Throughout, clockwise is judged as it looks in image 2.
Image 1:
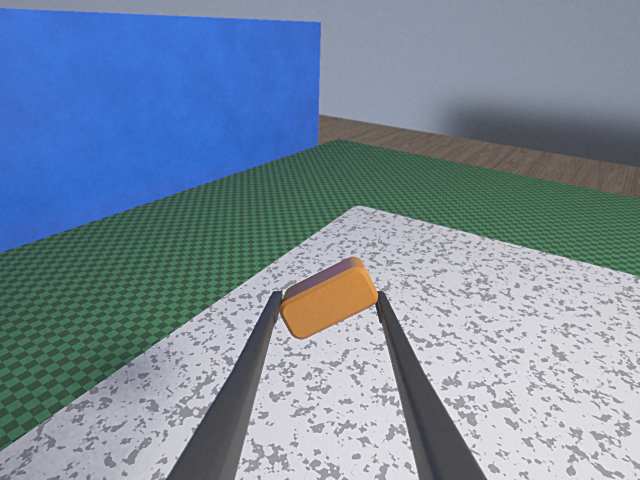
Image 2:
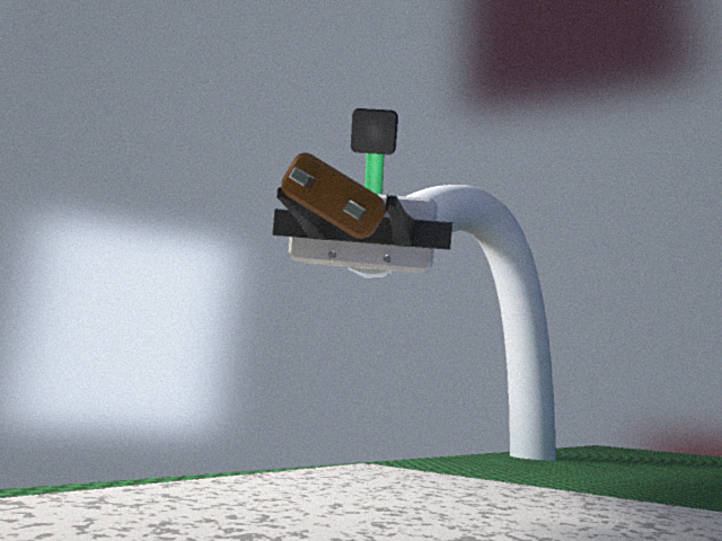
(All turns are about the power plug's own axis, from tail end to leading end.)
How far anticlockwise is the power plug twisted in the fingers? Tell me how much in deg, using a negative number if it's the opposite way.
-27
